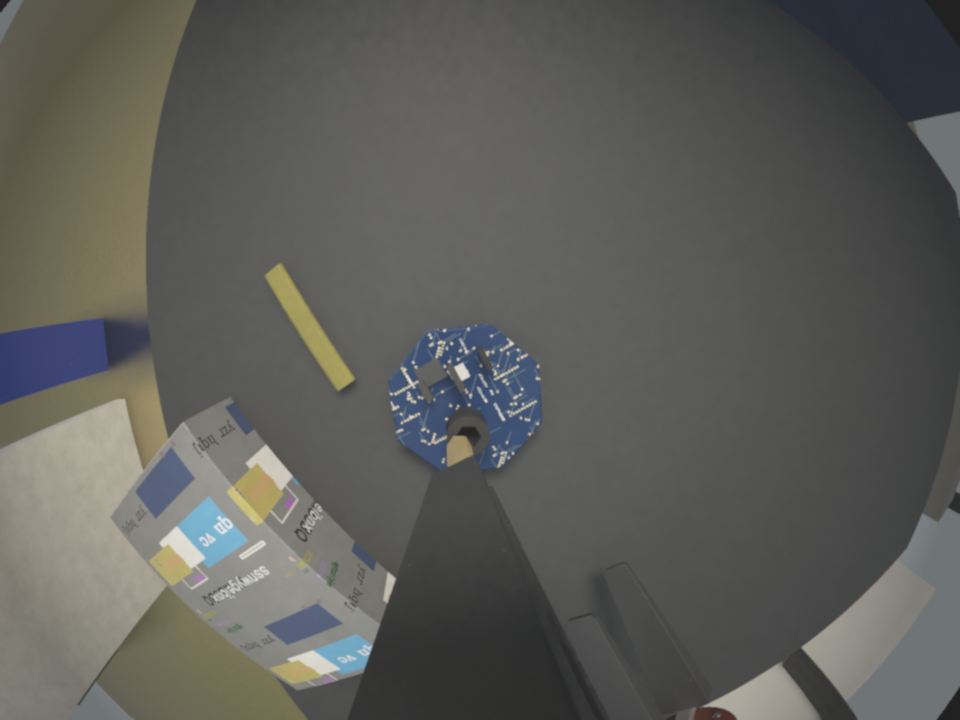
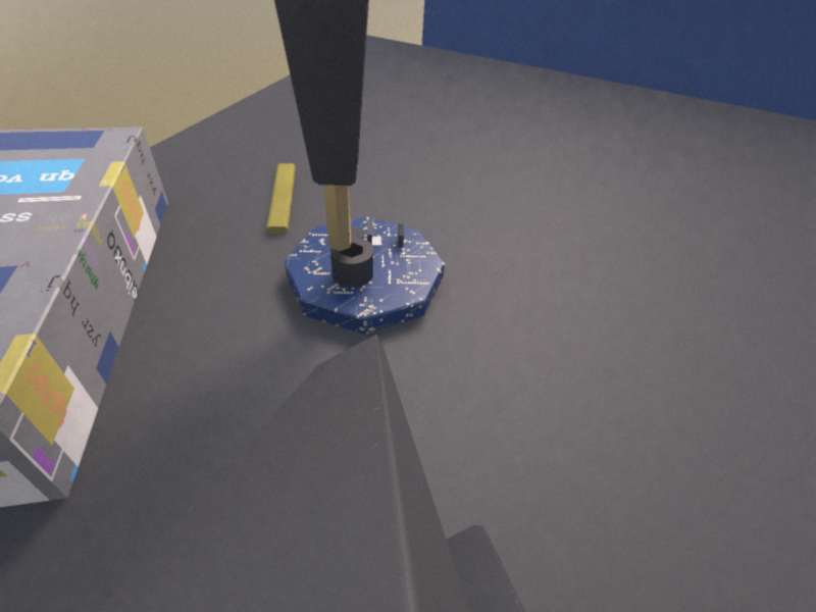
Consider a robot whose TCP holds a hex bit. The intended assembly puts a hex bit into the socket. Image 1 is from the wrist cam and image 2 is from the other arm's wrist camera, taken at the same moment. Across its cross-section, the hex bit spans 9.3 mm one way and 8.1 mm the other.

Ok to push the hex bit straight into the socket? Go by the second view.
Not yet. Shift the hex bit 0.0044 m right. Then guide it straight in.
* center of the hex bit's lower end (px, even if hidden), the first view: [459, 445]
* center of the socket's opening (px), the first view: [468, 436]
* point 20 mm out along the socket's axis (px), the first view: [472, 458]
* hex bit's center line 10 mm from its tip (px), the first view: [460, 456]
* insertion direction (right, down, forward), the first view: [-0.07, -0.18, 0.98]
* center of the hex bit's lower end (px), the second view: [340, 244]
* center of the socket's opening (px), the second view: [351, 249]
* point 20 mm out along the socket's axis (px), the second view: [350, 205]
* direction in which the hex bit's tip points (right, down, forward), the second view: [-0.05, 0.73, 0.68]
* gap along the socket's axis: 0.0028 m
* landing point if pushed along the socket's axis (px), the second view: [340, 250]
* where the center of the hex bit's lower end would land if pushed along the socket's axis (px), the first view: [458, 442]
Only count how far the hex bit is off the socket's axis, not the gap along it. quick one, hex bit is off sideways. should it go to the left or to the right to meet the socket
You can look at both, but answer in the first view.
to the right
